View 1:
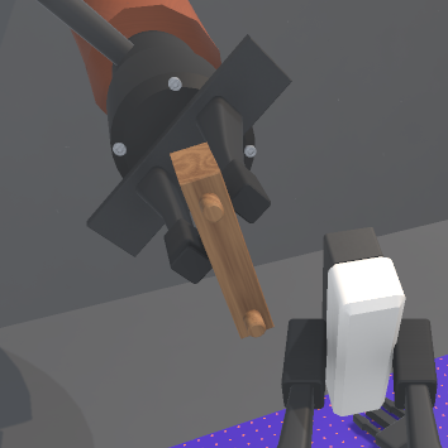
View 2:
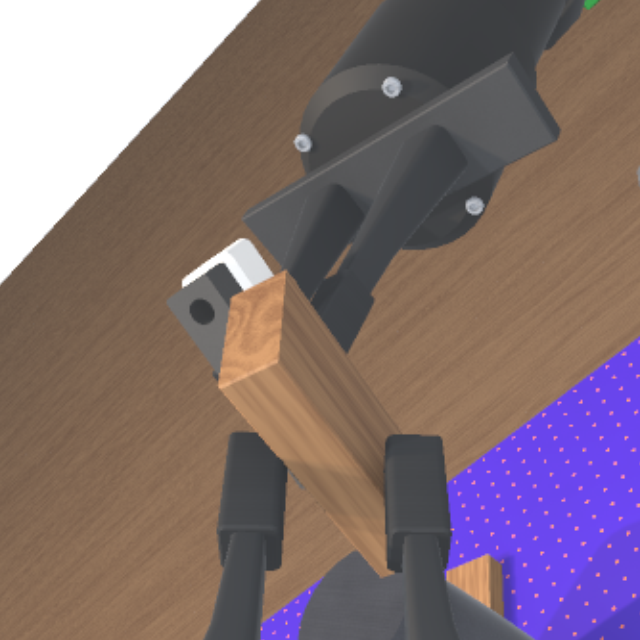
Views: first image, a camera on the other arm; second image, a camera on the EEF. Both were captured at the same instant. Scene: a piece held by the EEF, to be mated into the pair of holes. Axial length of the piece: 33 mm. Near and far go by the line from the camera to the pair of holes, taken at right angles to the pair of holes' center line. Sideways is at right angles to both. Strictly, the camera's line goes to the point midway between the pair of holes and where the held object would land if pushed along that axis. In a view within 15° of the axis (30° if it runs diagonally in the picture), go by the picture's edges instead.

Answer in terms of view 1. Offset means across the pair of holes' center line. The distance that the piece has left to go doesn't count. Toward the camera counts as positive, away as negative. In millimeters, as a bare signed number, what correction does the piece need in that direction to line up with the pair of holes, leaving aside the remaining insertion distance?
-2

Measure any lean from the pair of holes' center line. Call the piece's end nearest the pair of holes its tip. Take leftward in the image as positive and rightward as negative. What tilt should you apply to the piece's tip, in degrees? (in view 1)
7°

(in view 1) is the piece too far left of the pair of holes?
yes

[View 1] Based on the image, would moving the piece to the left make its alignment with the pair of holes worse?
Yes

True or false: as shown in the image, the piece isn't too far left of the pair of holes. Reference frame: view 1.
False

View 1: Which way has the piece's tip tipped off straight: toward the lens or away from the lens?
Toward the lens, by 21°.

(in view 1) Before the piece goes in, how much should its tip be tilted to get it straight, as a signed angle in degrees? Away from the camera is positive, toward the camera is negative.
+21°

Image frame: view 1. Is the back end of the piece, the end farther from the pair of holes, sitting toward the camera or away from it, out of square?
Away from it
